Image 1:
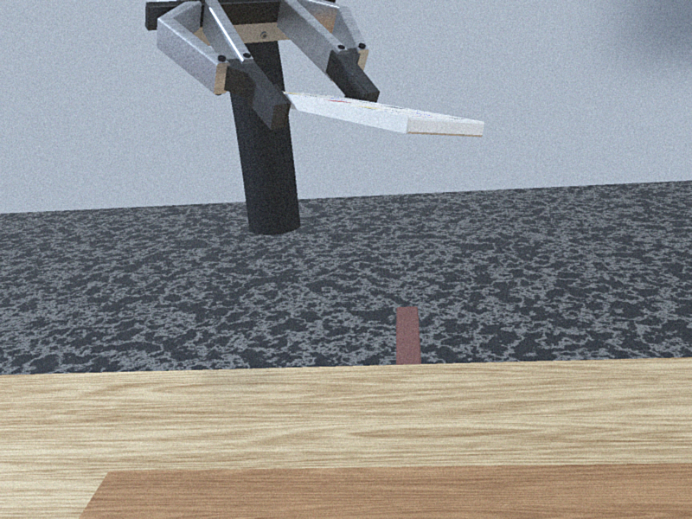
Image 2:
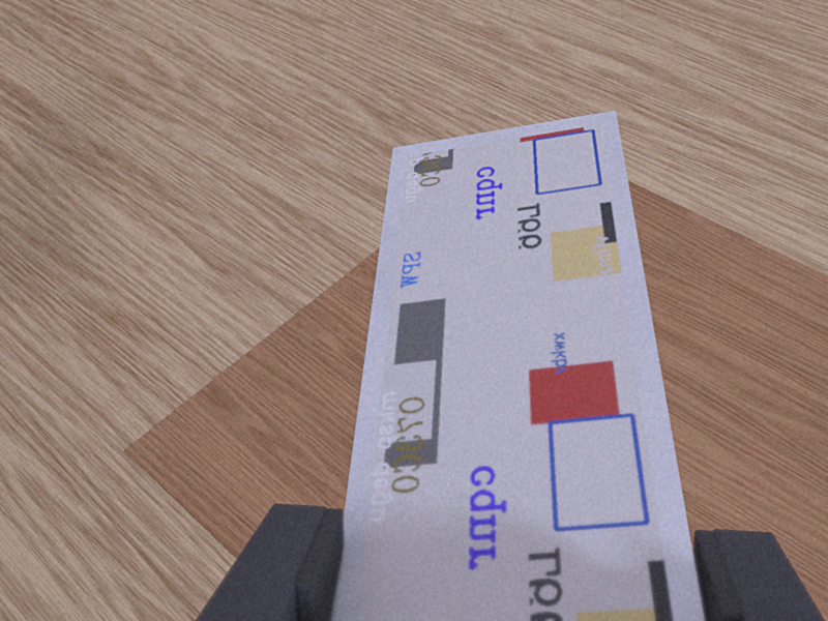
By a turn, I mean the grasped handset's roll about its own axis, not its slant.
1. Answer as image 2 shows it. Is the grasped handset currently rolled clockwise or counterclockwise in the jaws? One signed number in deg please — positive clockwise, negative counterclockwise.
-10
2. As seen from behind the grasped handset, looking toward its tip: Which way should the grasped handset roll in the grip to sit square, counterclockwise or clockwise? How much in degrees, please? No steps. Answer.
clockwise, 10°
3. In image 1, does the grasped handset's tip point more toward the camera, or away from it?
toward
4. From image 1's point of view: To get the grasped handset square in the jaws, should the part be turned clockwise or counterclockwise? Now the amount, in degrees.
counterclockwise, 10°
